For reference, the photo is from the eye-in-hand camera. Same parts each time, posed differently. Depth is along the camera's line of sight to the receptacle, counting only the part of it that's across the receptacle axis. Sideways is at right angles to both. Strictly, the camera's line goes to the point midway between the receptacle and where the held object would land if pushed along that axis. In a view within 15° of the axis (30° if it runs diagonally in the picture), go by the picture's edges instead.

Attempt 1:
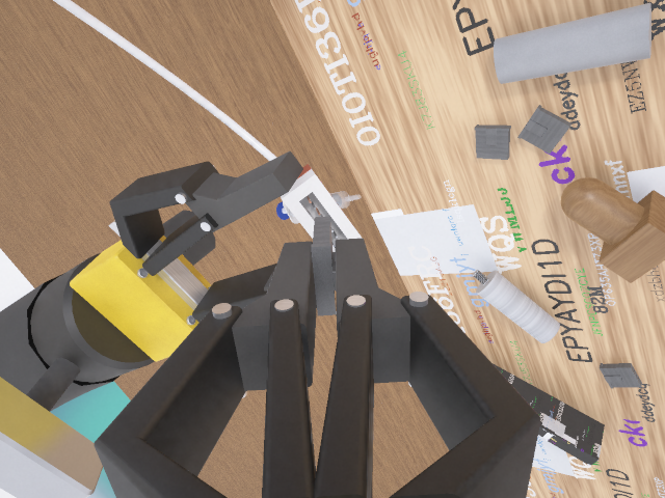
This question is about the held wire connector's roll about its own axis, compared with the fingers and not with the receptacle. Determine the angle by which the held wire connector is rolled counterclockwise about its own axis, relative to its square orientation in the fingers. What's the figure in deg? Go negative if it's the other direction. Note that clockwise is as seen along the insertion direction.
0

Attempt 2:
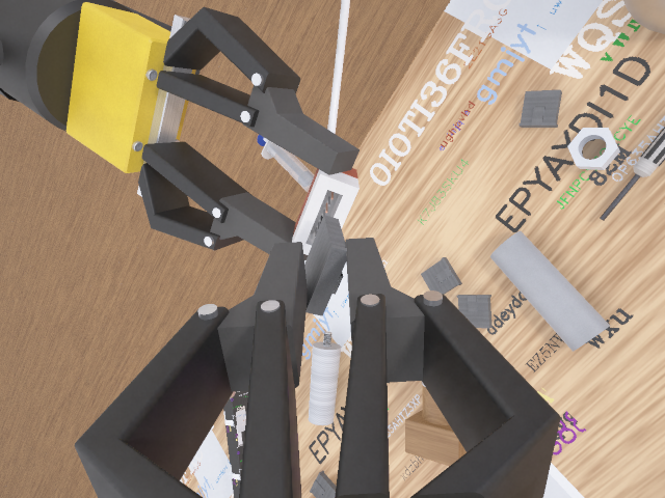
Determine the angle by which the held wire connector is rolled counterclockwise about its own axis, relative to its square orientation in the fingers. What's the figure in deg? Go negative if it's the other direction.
-24

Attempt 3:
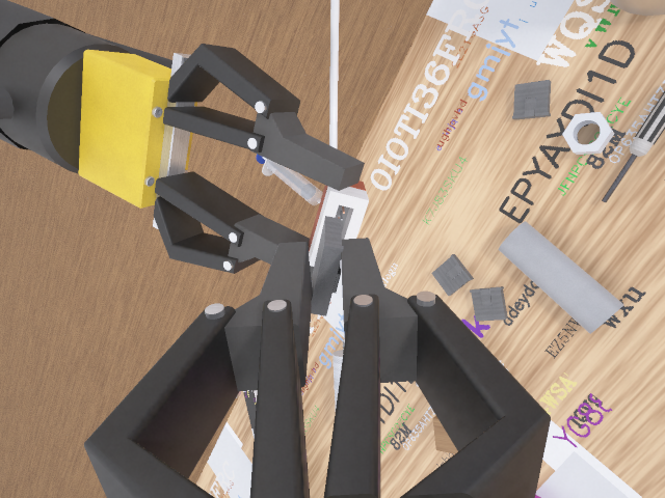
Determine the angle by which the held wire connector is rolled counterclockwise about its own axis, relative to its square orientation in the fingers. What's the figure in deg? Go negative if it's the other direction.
-16

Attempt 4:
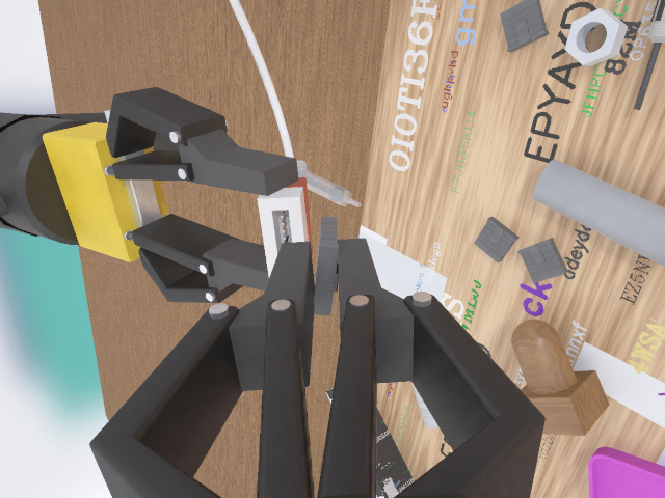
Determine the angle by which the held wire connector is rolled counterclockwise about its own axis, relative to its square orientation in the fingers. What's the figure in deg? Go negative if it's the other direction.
-9

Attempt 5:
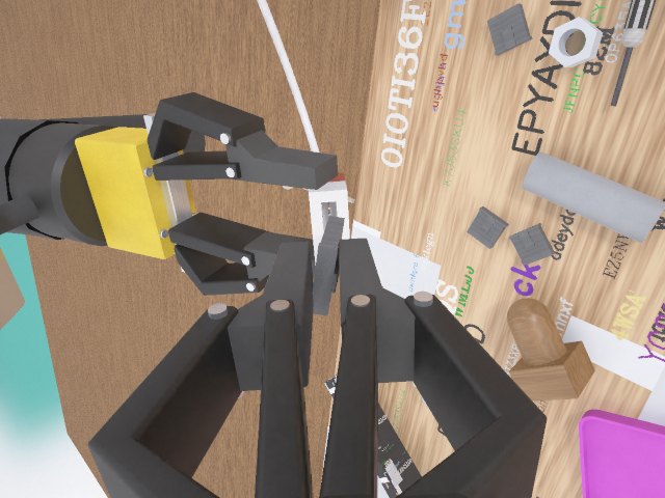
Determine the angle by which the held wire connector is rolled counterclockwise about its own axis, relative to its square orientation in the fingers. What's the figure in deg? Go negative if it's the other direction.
-11
